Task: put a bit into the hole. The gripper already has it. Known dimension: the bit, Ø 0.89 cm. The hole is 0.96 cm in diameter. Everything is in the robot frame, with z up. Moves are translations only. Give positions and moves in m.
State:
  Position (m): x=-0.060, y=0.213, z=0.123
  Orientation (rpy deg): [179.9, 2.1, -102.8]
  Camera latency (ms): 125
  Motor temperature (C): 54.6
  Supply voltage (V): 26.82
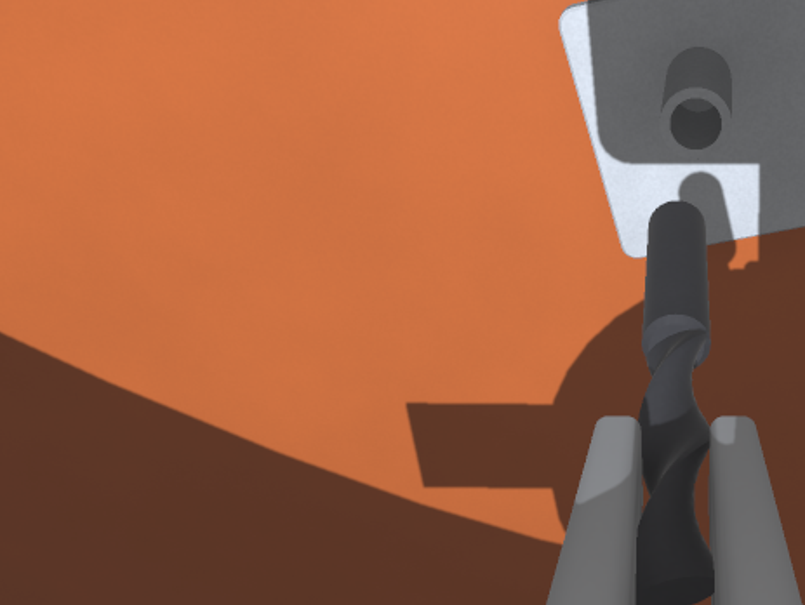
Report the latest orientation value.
[179.9, 2.1, -102.8]
